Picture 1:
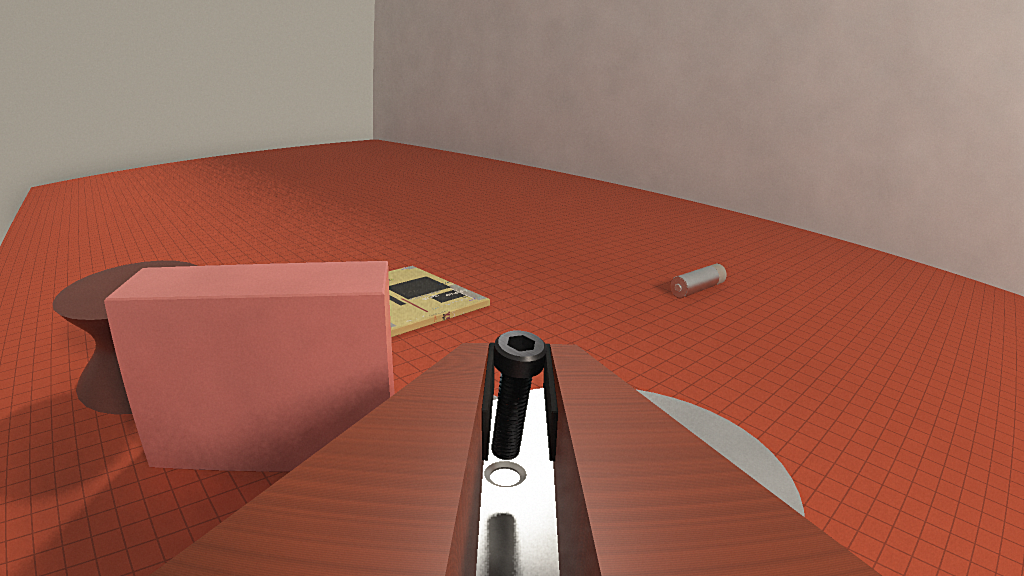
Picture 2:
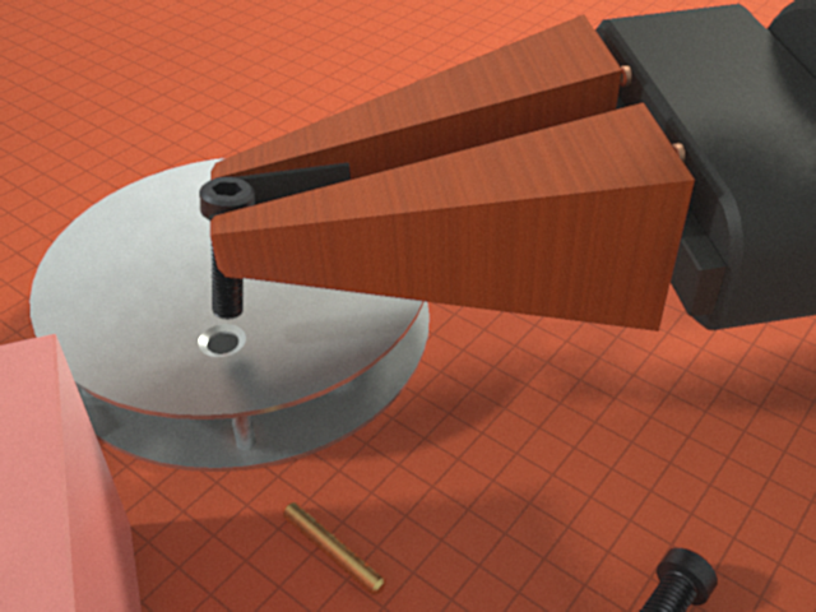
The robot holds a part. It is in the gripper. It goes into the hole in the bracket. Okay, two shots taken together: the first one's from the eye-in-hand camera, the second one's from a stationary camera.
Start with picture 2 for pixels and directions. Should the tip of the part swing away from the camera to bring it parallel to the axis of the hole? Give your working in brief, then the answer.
If it were straight, the part would be seen about 48° from end-on
It's seen about 52° from end-on
Its upper end leans 52 - 48 = 4° away from the camera, so its tip points towards the camera
Answer: yes

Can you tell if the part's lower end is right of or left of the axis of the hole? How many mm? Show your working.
Tip at [227, 310], hole at [222, 340]
Gap along the axis ≈ 10.4 mm
Pushed straight in, it lands at [233, 339]
Its miss has a component of 11.1 px right
Scale that way ≈ 3.93 px/mm
Offset = 11.1 / 3.93 = 2.8 mm
Answer: right, 2.8 mm

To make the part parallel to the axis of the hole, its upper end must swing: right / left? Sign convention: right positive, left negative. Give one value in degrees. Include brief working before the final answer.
Tip at [227, 310]
30 mm back along its center line: [227, 208]
If it were straight, that would be at [209, 214]
The difference has a component of 19.1 px right
At about 4.43 px/mm, that's 19.1 / 4.43 = 4.3 mm
Its upper end leans asin(4.3 / 30) = 8° that way, so its tip points left
Answer: -8
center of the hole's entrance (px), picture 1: [505, 473]
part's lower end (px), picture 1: [505, 450]
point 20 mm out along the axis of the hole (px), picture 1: [507, 415]
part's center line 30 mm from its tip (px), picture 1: [518, 361]
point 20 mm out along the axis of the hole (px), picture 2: [210, 282]
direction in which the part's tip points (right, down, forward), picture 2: [-0.12, 0.79, 0.60]
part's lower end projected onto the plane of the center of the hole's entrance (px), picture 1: [504, 480]

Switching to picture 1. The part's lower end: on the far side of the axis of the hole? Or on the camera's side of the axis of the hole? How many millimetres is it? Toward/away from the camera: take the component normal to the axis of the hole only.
camera's side, 2.9 mm

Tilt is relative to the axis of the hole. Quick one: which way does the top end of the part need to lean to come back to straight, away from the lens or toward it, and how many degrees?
Away from the lens, 8°

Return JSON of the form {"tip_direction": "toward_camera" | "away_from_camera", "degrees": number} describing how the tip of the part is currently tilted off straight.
{"tip_direction": "away_from_camera", "degrees": 8}
